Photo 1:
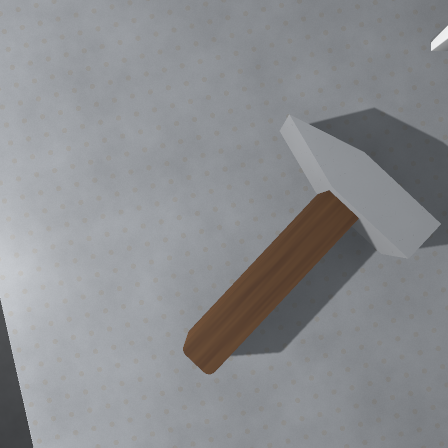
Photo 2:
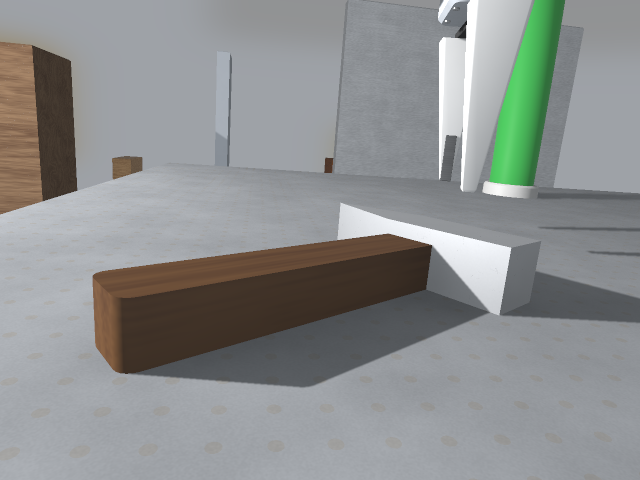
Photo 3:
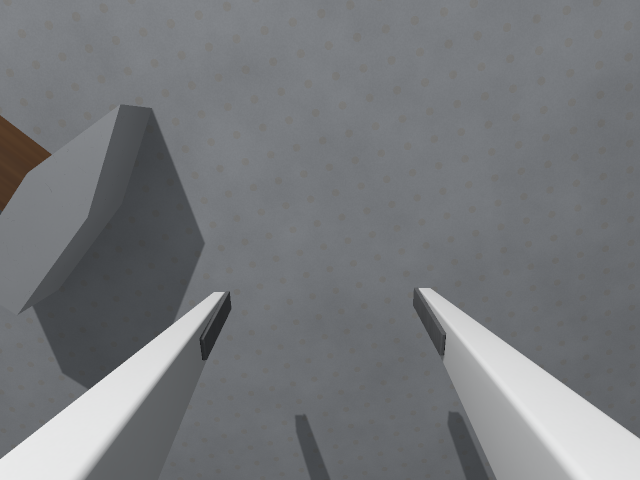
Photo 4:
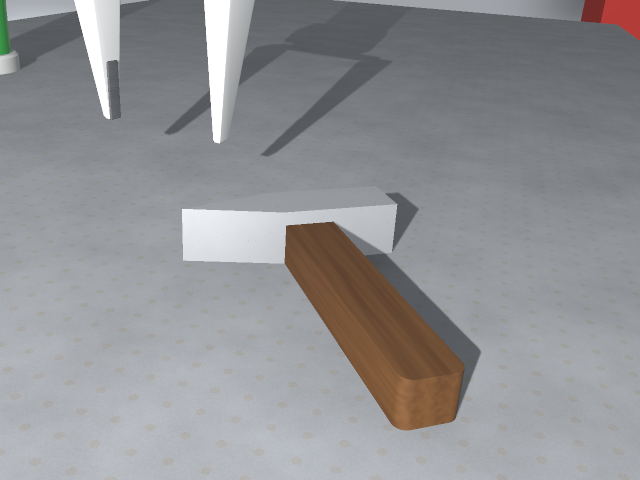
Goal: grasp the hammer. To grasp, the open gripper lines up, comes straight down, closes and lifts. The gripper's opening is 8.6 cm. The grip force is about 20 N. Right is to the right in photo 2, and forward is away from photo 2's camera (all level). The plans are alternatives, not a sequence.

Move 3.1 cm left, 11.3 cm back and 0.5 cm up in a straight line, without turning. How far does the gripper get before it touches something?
All the way

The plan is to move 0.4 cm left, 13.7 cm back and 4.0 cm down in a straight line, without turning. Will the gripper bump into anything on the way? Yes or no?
Yes

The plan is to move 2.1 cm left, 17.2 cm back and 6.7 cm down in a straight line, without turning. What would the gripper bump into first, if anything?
The hammer

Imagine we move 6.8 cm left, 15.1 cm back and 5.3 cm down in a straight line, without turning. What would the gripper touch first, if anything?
The hammer
